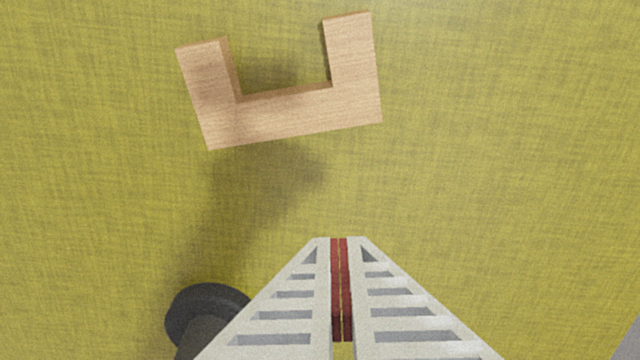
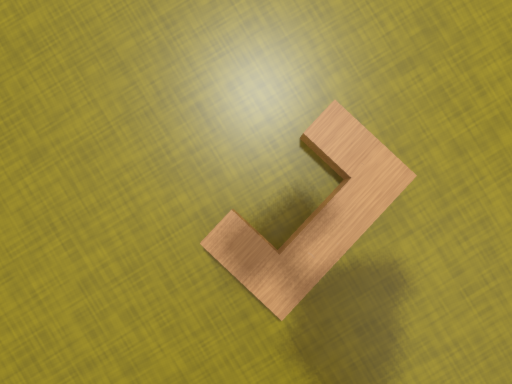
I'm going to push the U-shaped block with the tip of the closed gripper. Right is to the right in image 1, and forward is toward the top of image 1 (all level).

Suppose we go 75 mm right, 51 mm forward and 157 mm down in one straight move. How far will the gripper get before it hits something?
All the way
